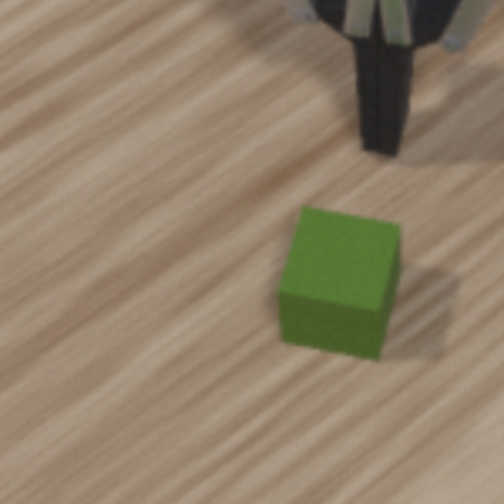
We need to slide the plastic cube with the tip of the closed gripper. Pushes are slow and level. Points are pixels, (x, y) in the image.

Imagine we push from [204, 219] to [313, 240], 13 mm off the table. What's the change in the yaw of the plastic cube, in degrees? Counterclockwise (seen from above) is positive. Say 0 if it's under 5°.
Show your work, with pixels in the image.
In the image, it goes mostly right.
The center of mass is at [341, 283].
The push's line passes above the center of mass.
Pushing right, above the center of mass, turns it clockwise.
Answer: -9
